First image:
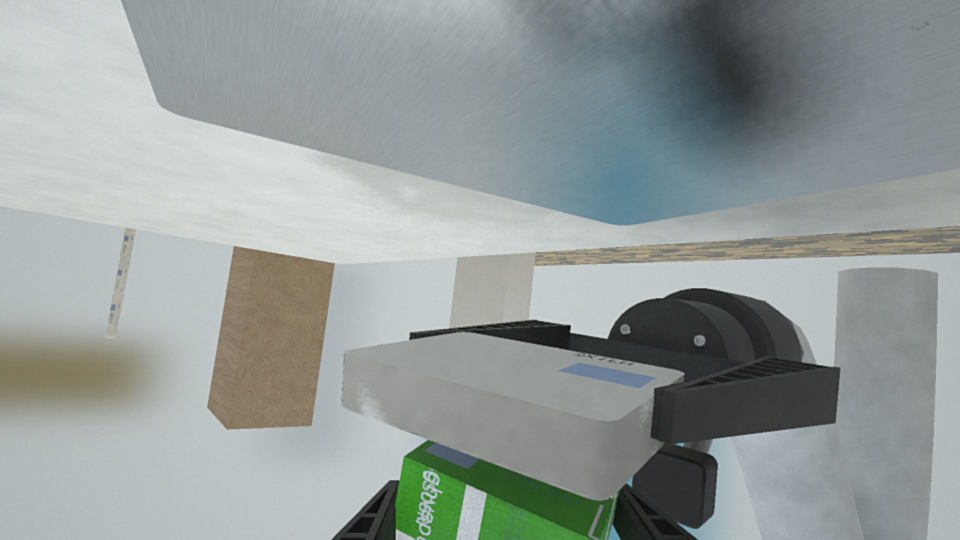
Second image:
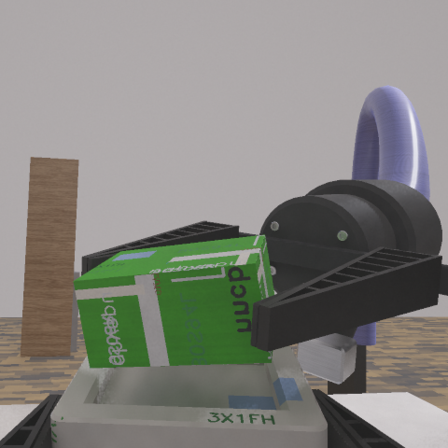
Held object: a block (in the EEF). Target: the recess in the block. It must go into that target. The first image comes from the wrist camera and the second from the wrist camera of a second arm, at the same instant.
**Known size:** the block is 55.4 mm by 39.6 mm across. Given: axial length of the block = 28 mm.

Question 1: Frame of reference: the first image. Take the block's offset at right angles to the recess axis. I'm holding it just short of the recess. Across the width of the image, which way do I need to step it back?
To the left.
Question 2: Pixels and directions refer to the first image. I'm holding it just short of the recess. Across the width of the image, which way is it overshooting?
To the right.
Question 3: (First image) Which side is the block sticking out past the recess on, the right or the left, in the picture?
right
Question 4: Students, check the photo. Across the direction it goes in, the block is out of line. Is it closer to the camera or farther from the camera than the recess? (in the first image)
Farther
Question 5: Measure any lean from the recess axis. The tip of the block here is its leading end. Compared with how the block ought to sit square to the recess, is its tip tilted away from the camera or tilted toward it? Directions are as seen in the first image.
Toward it
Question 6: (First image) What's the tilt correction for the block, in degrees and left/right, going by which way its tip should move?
7° left
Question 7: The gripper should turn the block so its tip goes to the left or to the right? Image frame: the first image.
So the tip goes to the left.
